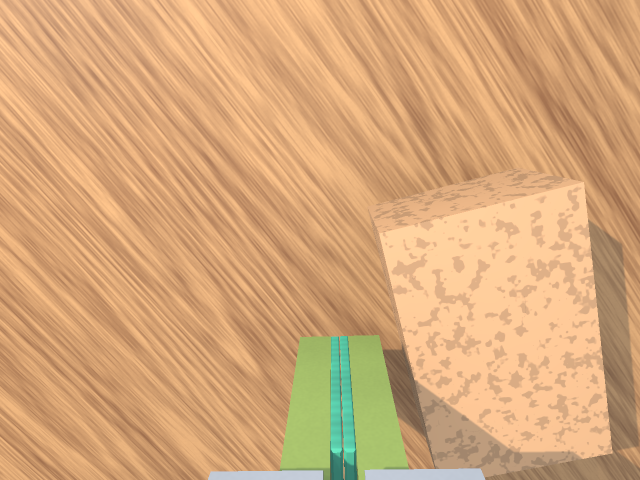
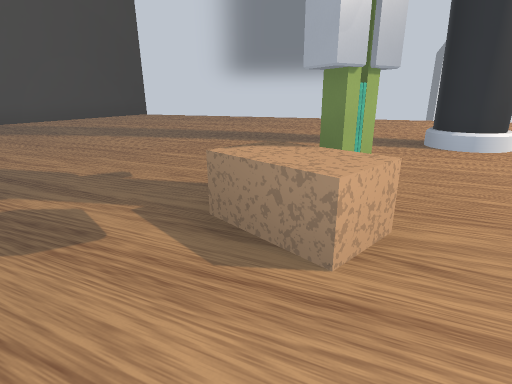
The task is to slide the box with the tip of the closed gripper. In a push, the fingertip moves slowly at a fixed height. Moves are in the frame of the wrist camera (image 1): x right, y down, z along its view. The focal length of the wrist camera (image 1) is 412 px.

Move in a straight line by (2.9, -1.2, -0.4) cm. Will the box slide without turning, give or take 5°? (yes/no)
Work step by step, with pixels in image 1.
The push goes from (340, 361) to (442, 322).
In image 1, it goes mostly right.
The center of mass is at (480, 320). Projected to the push's height, it's at (486, 328).
The push's line passes above the center of mass.
Pushing right, above the center of mass, turns it clockwise.
Answer: no

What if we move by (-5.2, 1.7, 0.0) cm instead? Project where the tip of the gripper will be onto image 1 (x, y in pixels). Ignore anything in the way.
(163, 420)

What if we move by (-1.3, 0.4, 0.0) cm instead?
(295, 374)
